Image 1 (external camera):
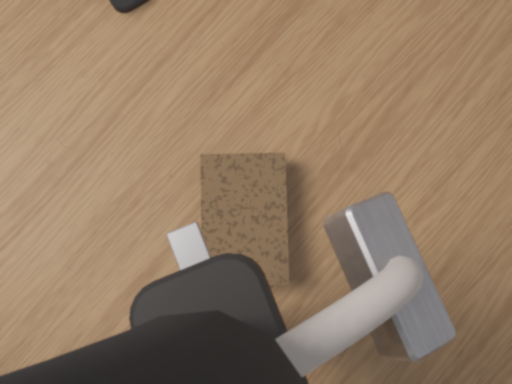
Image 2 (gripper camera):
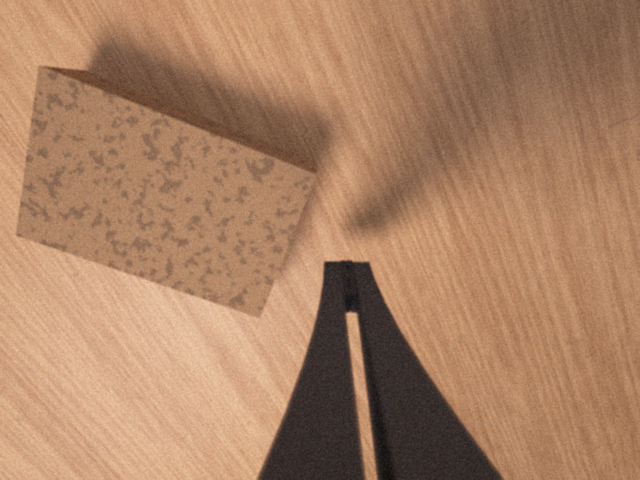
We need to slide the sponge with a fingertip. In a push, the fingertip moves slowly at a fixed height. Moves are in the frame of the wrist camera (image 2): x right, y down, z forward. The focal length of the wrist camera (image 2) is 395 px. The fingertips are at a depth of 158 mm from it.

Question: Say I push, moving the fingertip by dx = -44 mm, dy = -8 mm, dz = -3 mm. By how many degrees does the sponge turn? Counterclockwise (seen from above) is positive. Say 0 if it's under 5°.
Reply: -8
